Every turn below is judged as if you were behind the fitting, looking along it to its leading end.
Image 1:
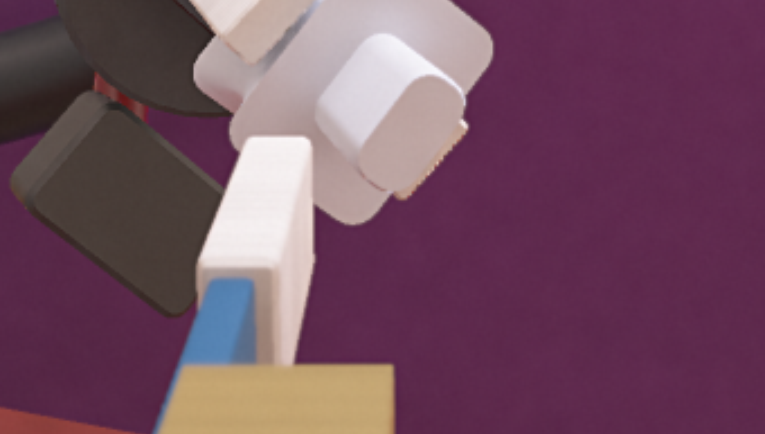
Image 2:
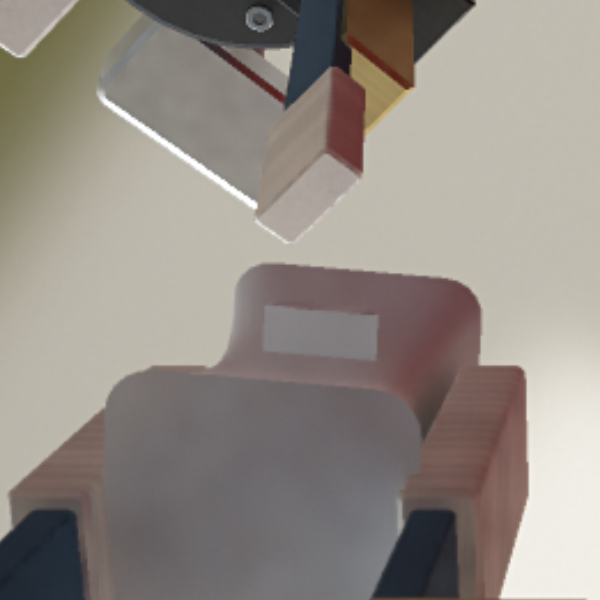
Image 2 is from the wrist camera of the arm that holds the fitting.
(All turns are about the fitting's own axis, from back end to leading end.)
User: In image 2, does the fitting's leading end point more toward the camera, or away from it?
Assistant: Away

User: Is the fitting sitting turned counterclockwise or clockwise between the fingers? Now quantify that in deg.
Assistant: Clockwise, 5°
